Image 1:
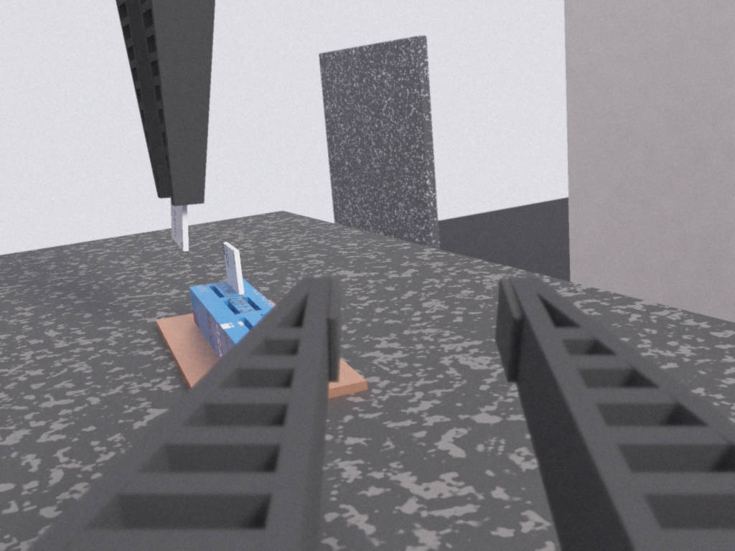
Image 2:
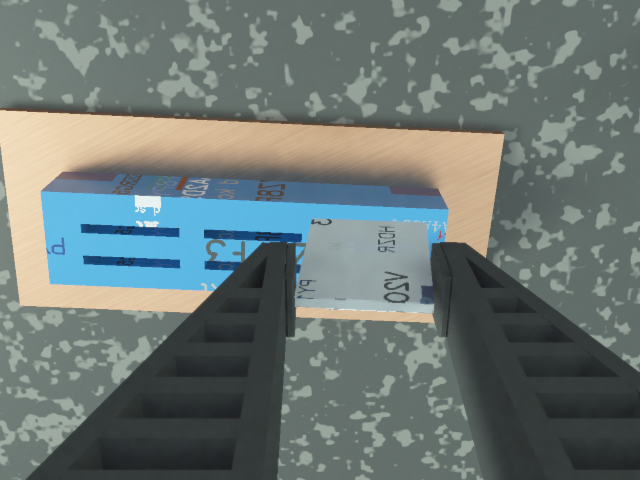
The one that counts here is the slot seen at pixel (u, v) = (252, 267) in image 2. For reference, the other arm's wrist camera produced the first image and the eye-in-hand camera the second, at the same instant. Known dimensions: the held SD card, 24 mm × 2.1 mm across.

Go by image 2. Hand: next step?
Swing the held SD card's back end 5 degrees right and 5 degrees to the near side, pivoting on its leading end. Twist it 3 degrees clockwise, as seen from its back end. Shift the held SD card 26.5 mm left and 21.7 mm to the far side. Then slide it straight in.
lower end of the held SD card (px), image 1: (179, 244)
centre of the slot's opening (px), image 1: (251, 303)
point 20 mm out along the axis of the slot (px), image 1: (246, 256)
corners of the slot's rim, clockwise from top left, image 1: (242, 297), (247, 296), (262, 309), (256, 310)
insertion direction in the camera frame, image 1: [0.08, 0.97, 0.23]
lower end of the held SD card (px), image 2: (368, 224)
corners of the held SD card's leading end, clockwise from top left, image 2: (312, 217), (426, 222), (425, 231), (312, 226)
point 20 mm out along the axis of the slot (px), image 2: (245, 303)
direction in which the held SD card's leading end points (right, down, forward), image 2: [0.09, -0.46, 0.89]
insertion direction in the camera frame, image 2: [0.00, -0.38, 0.93]
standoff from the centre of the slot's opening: 24.0 mm
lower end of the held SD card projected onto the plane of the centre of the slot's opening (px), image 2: (361, 188)
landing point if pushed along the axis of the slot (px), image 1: (187, 298)
